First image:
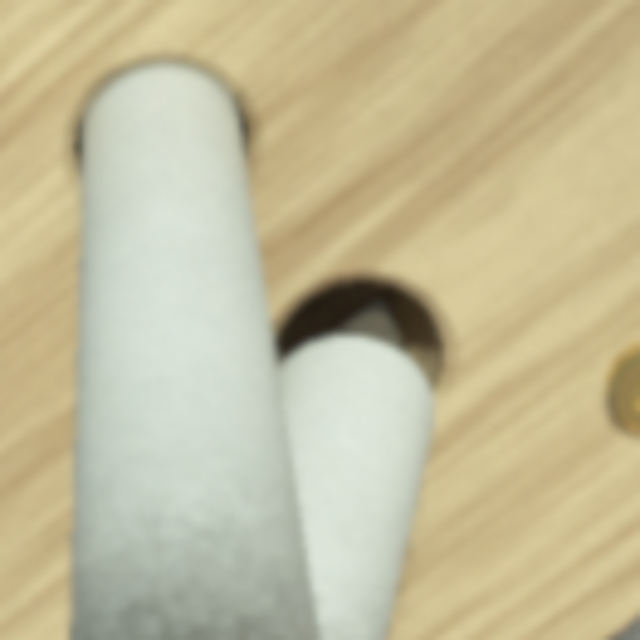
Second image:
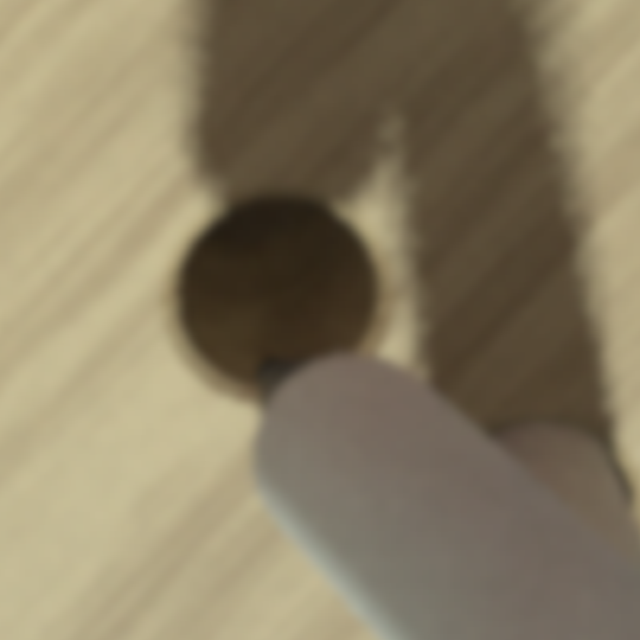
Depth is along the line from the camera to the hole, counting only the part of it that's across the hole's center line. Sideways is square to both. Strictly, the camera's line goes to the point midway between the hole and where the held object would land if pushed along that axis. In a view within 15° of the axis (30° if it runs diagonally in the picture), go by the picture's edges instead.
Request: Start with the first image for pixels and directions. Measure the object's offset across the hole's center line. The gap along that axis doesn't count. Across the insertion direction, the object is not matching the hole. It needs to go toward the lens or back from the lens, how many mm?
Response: Back from the lens, 2.9 mm.
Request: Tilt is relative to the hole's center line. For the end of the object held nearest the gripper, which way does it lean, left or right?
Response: left
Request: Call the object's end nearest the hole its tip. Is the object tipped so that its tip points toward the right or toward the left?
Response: Its tip points toward the right.
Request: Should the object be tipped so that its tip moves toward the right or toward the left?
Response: Its tip should move toward the left.
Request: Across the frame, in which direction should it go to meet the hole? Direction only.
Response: left
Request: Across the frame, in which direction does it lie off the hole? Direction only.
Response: right
